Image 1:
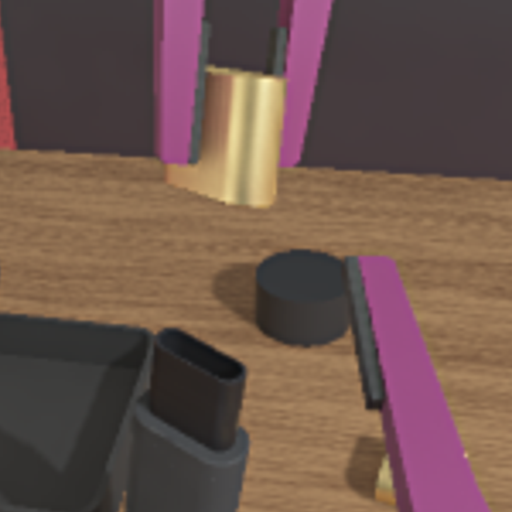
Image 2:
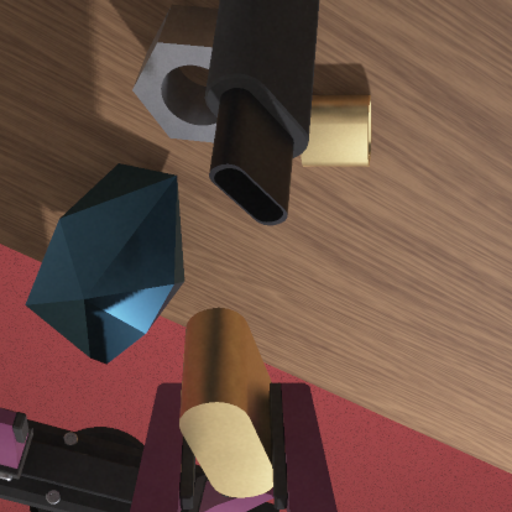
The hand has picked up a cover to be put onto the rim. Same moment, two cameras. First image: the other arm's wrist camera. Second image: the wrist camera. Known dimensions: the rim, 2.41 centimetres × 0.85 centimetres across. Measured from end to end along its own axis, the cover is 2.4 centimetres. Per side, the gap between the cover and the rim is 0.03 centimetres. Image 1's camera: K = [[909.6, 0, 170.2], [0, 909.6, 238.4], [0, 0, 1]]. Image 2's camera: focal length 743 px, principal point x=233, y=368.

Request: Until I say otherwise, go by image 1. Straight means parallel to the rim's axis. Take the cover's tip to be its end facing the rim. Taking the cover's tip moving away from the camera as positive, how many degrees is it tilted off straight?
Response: -20.6°

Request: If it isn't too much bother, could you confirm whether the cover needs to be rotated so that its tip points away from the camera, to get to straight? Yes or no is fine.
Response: Yes

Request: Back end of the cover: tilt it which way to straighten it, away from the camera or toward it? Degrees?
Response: Toward the camera, 20.6°

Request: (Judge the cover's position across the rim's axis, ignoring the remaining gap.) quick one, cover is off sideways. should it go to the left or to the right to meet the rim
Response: to the right

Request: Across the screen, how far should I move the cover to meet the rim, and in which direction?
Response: 1.0 mm to the right

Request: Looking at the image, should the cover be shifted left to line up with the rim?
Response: No

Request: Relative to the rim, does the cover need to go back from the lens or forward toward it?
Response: Forward toward the lens, 2.3 mm.

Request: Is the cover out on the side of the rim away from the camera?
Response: Yes

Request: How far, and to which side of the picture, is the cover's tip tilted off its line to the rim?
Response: 2.5° to the right

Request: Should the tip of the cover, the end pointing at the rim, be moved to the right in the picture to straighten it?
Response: No
